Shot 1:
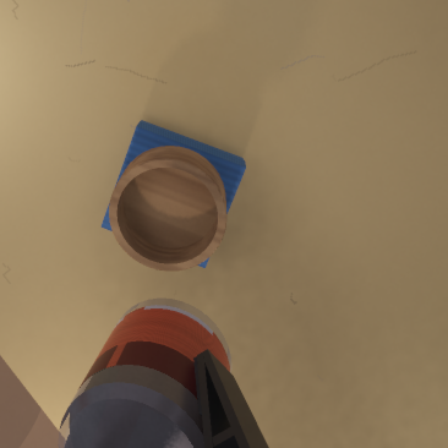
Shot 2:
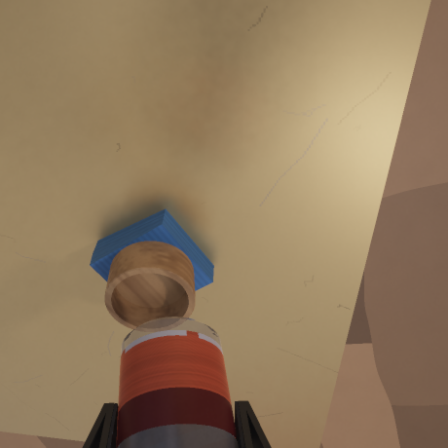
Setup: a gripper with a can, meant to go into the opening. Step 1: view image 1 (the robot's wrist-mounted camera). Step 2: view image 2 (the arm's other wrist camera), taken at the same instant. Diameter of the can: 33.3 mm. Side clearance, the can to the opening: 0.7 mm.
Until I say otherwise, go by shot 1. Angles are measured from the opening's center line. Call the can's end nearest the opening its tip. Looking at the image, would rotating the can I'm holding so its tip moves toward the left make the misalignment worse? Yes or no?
No

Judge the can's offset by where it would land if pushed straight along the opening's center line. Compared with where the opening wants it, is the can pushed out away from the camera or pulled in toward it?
Pushed out

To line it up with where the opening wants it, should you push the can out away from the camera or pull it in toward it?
Pull in

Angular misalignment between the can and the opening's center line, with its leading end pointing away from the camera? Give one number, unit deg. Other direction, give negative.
2

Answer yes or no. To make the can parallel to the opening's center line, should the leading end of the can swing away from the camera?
No

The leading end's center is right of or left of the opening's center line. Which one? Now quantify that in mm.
9 mm right

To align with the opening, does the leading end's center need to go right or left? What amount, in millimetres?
9 mm left
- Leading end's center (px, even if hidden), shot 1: (171, 352)
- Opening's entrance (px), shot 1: (166, 216)
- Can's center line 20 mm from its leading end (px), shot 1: (153, 401)
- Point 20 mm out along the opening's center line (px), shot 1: (160, 242)
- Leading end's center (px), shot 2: (170, 342)
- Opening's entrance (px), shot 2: (149, 302)
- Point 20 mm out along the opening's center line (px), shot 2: (147, 340)
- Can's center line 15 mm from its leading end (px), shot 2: (173, 388)
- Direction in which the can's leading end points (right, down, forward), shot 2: [-0.05, -0.58, 0.81]
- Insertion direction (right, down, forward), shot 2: [0.02, -0.48, 0.88]
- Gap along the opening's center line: 38 mm
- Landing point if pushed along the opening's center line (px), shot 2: (171, 264)
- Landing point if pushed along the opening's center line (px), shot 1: (180, 281)

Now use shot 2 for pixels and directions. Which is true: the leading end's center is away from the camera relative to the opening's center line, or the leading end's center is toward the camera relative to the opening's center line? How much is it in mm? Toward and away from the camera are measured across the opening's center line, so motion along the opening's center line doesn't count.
23 mm toward

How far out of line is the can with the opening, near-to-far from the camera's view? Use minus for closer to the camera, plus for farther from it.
-23 mm
